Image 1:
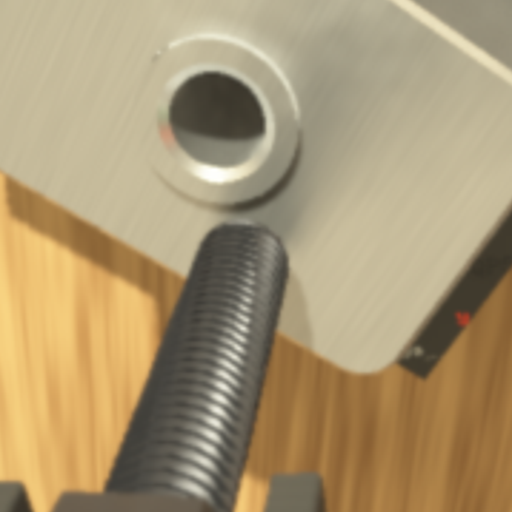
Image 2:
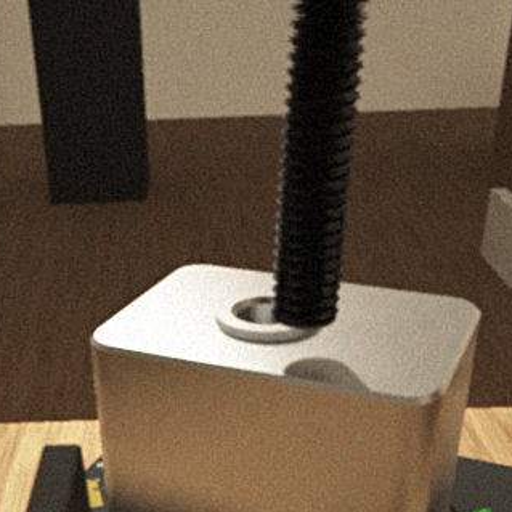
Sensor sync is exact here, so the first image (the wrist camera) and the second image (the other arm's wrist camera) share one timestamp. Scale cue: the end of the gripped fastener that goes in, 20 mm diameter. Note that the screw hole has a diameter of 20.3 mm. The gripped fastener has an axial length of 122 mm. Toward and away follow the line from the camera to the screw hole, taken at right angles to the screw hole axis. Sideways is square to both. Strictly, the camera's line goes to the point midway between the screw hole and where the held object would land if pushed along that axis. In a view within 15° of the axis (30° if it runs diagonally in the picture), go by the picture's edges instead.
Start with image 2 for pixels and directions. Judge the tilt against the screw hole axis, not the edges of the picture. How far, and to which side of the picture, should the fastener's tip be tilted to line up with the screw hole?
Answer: 2° to the right
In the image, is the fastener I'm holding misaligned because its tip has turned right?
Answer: No
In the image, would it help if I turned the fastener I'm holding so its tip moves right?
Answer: Yes
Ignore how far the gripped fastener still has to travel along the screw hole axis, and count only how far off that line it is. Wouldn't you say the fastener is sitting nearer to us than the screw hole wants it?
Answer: Yes
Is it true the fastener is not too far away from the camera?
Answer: Yes
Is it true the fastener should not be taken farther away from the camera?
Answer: No
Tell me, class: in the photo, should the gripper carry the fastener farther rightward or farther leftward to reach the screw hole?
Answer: It should carry it farther leftward.
